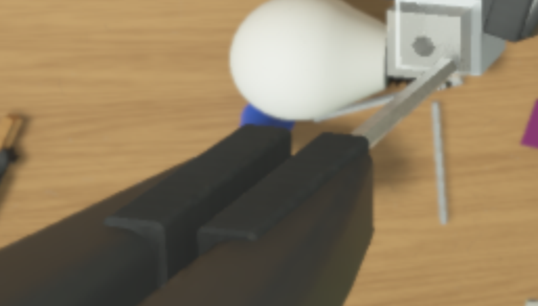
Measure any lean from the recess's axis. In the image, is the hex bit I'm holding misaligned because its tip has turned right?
Yes
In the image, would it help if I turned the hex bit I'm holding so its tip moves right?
No
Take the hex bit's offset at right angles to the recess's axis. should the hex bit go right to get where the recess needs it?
no
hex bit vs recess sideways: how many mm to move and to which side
5.1 mm, left
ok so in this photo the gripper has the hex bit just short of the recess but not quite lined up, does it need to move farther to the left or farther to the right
farther to the left
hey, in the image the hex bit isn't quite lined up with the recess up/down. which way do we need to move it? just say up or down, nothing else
up
